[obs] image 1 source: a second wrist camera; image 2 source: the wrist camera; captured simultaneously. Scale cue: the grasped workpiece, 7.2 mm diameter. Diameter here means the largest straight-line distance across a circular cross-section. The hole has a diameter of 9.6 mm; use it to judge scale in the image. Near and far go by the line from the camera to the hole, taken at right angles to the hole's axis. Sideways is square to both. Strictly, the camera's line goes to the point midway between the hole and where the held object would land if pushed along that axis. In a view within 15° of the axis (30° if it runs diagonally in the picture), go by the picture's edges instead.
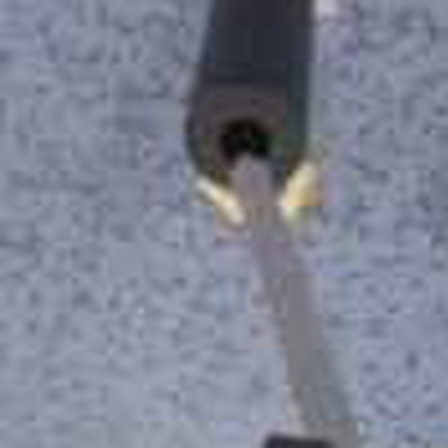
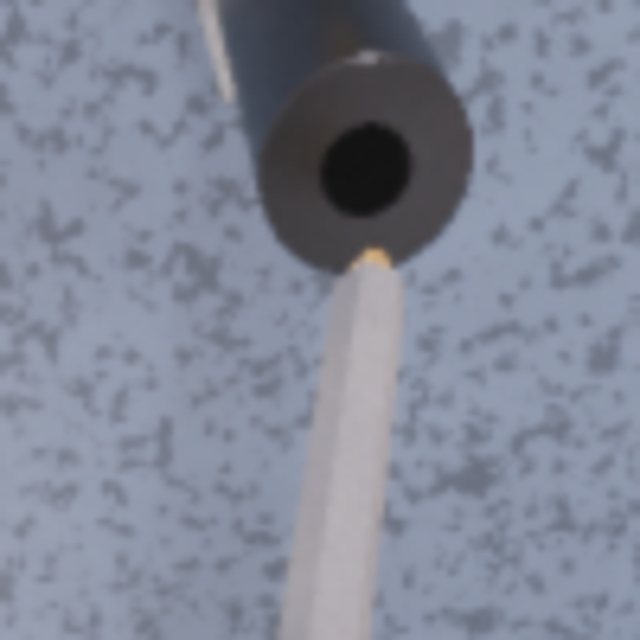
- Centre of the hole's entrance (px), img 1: x=245, y=142
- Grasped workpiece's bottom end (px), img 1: x=243, y=154
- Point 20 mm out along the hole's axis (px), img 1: x=236, y=204
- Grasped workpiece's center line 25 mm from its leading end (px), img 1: x=265, y=224
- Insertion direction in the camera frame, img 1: [0.00, -0.73, 0.68]
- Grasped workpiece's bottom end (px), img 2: x=375, y=248
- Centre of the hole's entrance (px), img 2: x=365, y=171
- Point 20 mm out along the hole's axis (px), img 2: x=394, y=246
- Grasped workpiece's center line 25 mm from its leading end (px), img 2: x=357, y=389
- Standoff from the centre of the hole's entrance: 11 mm
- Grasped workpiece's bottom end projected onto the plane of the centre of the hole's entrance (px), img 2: x=361, y=208
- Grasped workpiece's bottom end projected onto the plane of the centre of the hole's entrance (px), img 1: x=247, y=122
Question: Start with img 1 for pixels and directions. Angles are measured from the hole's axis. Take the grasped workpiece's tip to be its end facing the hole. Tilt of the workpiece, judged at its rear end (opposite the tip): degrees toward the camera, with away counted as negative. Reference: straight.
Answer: 8°
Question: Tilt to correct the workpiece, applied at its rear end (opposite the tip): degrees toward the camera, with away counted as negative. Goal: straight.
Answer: -8°
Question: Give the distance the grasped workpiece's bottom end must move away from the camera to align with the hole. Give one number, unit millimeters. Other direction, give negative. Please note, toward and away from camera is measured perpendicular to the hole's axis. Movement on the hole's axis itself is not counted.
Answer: 4
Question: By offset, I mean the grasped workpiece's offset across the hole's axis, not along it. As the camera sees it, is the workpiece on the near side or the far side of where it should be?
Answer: the near side
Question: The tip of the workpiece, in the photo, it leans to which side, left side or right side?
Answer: left
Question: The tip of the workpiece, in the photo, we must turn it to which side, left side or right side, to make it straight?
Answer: right
